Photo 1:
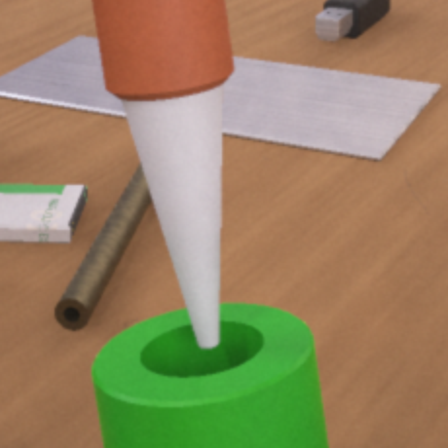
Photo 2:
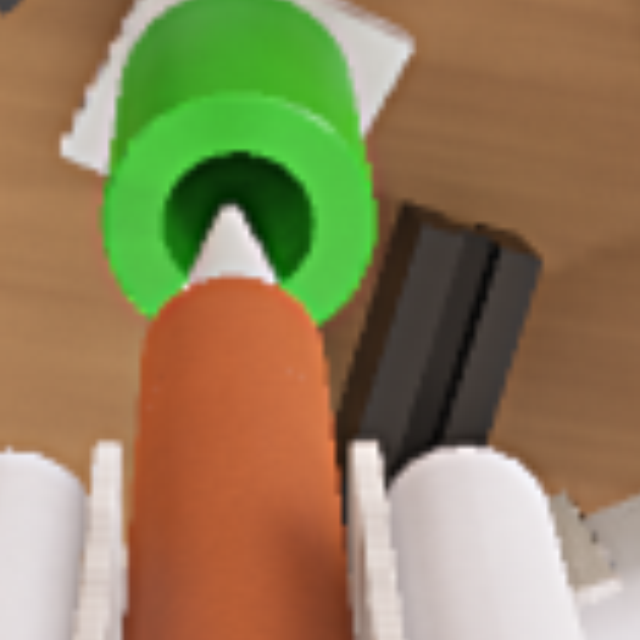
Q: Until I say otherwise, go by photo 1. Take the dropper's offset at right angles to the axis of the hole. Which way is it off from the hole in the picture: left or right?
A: Right
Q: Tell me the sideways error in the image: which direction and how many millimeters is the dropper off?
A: Right, 1 mm
